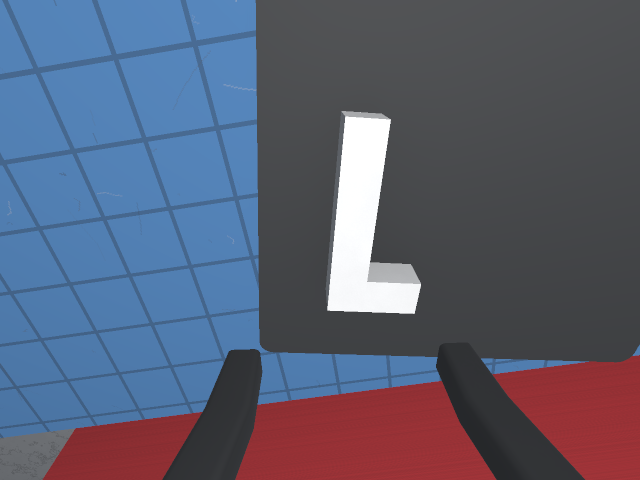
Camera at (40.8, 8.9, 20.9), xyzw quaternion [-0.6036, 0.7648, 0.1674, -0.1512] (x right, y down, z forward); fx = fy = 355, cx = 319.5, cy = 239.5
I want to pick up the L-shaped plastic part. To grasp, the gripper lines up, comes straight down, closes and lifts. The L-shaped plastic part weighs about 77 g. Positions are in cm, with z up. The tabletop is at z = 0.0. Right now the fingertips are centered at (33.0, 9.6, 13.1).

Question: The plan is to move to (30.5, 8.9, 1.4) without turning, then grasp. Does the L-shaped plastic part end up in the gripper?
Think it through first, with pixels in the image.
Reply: Open fingertips: (307, 248) and (390, 246)
Their height above the table: 1.4 cm
Way in: clear.
The fingers overlap it by 1.1 cm from their tips.
Width at the pads: 2.2 cm
Once gripped, the pads press on it about 5° from head-on.
Weight: about 77 g
Center of mass: (361, 235), 1.0 cm horizontally from the middle of where it's gripped
The pads can hold that.
Answer: Yes.

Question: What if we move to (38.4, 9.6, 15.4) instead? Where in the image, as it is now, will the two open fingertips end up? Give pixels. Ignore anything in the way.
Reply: (149, 238) and (457, 230)

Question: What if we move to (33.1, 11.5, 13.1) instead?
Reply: (200, 373) and (375, 367)

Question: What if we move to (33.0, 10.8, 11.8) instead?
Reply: (231, 341) and (390, 336)

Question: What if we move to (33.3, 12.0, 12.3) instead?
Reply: (189, 352) and (354, 347)

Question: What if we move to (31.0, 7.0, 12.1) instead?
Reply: (355, 370) and (508, 365)

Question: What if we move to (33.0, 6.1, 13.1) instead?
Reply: (380, 339) and (560, 333)
